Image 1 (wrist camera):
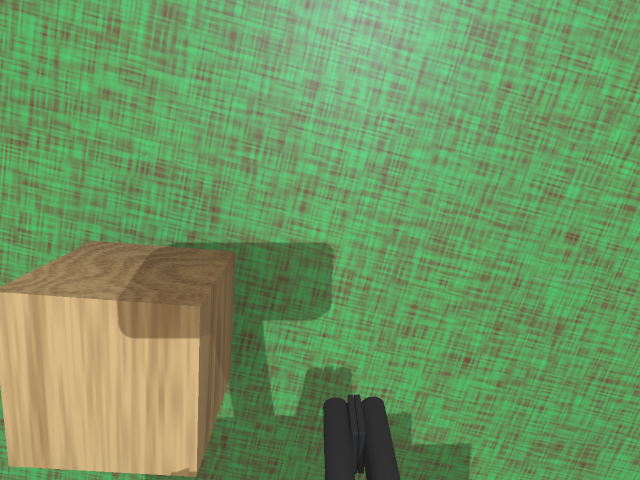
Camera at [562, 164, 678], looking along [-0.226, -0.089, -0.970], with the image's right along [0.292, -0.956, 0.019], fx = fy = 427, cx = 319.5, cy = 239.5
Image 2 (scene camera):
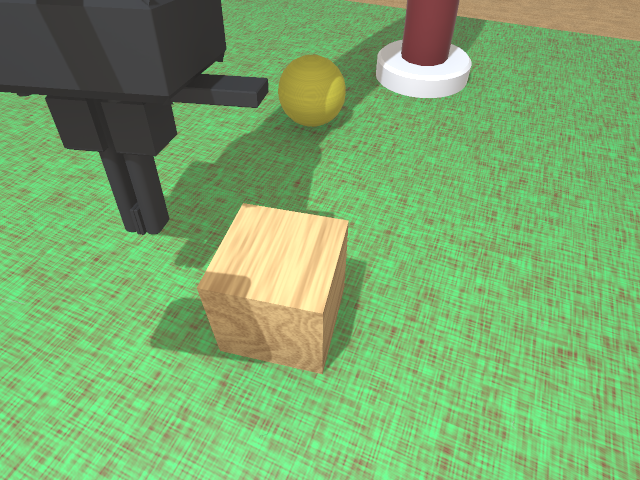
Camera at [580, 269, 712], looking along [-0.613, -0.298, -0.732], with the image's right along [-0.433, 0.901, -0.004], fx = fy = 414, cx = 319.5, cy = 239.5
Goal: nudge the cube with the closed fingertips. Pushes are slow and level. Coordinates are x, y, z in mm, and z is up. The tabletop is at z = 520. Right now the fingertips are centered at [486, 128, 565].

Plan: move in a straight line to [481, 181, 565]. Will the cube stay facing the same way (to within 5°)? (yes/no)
yes

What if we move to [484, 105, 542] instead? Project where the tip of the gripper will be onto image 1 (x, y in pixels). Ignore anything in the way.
[405, 394]

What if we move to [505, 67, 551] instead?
[537, 385]
